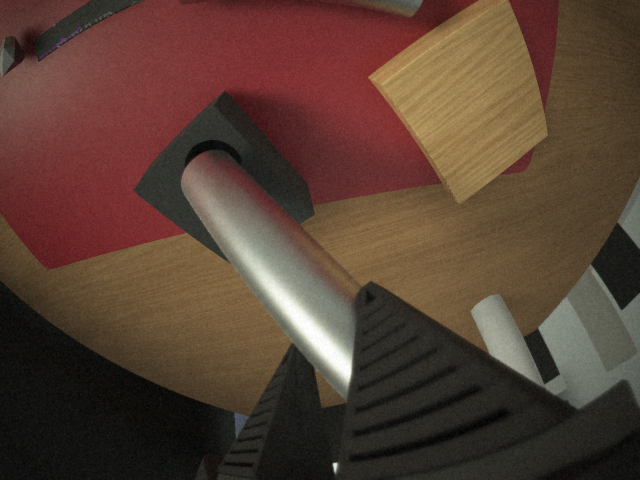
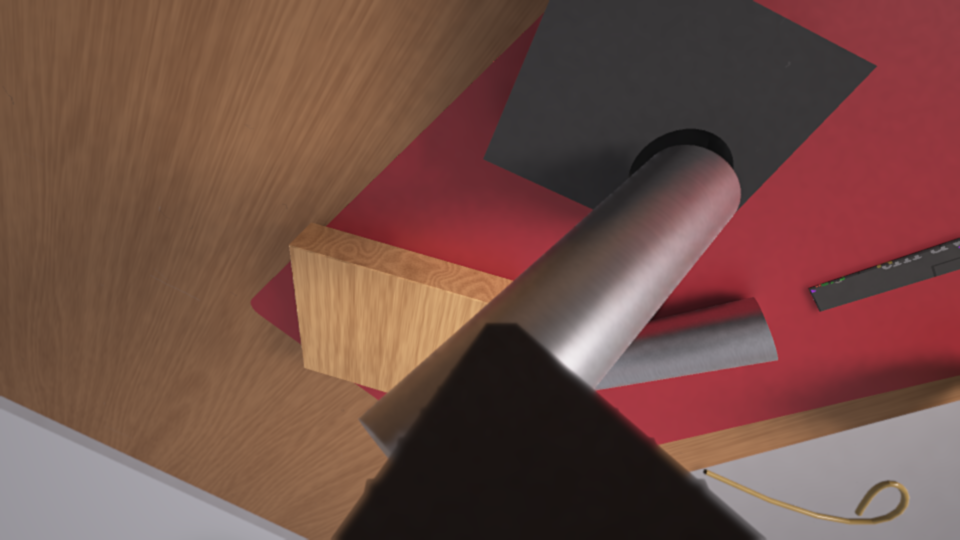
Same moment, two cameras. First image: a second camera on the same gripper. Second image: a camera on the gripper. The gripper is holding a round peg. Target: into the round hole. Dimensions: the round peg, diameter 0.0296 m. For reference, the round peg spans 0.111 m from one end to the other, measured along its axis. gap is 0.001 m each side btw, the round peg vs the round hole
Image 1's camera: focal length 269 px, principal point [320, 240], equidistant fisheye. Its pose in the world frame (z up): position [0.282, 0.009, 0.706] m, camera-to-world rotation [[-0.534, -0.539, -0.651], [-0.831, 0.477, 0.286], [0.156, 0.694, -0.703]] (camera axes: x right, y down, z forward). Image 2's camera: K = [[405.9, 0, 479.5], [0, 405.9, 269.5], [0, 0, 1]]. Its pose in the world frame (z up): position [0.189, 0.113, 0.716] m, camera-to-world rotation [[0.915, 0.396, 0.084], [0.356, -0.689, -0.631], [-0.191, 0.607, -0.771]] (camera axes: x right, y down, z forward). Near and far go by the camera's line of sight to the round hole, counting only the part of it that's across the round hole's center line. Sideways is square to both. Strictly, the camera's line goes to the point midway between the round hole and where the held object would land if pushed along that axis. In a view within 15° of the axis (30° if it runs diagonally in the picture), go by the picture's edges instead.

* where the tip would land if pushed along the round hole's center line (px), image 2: [680, 176]
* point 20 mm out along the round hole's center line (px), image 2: [691, 206]
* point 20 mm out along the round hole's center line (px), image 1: [206, 188]
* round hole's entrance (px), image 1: [213, 167]
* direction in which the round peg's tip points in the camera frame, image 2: [0.69, -0.57, 0.45]
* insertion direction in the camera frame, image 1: [-0.16, -0.69, 0.70]
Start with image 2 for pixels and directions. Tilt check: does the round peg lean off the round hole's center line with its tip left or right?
right
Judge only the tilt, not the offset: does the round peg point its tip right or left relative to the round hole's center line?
right
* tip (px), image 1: [208, 177]
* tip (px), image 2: [687, 190]
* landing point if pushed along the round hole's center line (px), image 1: [212, 167]
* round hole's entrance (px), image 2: [678, 176]
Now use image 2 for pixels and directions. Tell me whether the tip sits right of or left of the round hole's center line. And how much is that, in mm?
right, 0.6 mm
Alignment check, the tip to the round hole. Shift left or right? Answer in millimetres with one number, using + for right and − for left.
-0.6
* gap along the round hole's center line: 9.9 mm
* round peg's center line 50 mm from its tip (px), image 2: [596, 285]
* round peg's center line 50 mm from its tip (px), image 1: [264, 244]
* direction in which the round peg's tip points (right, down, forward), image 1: [-0.66, -0.64, 0.39]
